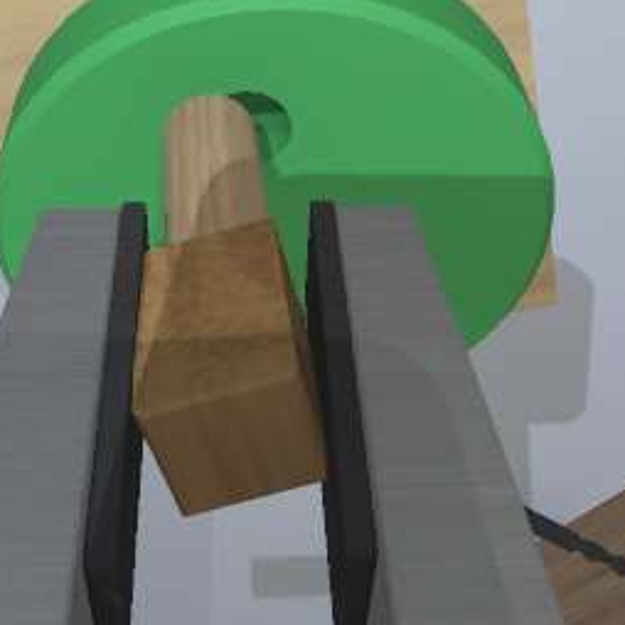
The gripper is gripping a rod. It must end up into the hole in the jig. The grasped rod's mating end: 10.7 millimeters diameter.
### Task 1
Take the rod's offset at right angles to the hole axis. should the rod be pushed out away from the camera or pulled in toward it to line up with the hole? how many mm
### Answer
pushed out away from the camera, 2 mm
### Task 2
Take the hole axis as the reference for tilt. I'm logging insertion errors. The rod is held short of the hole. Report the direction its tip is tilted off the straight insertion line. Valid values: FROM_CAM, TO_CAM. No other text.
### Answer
FROM_CAM
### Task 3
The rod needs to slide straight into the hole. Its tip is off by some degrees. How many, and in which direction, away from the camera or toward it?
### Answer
6 degrees, away from the camera.
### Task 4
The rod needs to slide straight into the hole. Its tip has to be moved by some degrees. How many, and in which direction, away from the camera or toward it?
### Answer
6 degrees, toward the camera.
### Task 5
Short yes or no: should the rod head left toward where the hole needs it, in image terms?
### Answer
No
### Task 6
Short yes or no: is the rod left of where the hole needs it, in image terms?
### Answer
Yes
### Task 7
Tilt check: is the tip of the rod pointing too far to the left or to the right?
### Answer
left
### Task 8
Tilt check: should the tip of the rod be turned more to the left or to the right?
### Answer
right
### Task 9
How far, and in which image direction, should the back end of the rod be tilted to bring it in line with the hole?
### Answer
3° to the left
